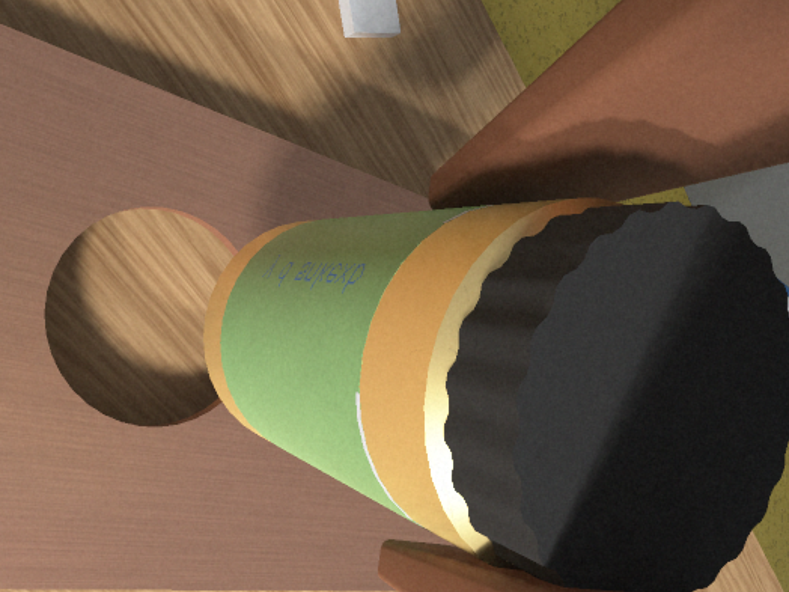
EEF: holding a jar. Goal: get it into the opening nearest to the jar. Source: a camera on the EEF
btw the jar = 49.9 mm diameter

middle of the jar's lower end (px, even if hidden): (310, 334)
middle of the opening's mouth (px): (161, 317)
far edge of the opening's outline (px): (260, 319)
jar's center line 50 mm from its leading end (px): (435, 361)
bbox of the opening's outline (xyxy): [44, 207, 259, 427]
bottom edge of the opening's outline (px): (161, 426)
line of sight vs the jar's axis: 25°
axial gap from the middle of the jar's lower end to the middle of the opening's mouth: 48 mm
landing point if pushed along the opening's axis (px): (219, 332)
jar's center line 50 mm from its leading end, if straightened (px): (460, 338)
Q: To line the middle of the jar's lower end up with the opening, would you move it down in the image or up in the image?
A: up
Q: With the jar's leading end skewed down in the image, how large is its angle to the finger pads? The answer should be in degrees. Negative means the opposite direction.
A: -11
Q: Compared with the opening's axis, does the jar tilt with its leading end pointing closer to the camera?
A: no
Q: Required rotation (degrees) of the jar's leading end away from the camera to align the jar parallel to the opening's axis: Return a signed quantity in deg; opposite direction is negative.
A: -6
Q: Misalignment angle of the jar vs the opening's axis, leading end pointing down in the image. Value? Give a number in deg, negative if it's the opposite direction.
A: -5
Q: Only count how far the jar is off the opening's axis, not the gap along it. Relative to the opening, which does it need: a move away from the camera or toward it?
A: toward
